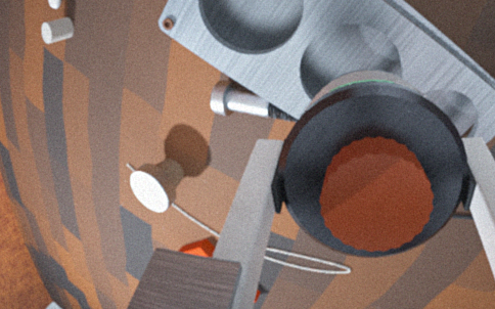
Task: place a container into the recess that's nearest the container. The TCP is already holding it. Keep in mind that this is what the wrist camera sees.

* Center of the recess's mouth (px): (351, 73)
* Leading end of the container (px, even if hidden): (368, 131)
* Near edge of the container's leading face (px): (362, 74)
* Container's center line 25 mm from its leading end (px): (370, 152)
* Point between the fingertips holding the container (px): (371, 152)
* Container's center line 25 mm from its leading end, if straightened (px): (374, 178)
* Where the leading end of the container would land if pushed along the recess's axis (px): (360, 76)
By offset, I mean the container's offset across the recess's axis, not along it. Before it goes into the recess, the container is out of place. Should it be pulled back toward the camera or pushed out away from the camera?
Pulled back
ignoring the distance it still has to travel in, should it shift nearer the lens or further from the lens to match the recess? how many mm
nearer the lens, 2.1 mm
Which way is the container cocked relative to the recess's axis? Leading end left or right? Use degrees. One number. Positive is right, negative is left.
1
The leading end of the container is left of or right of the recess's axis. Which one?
Right
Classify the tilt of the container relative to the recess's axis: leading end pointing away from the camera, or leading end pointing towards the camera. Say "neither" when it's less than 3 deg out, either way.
Away
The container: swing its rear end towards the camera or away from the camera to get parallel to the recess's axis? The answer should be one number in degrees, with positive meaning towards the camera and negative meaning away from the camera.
-22
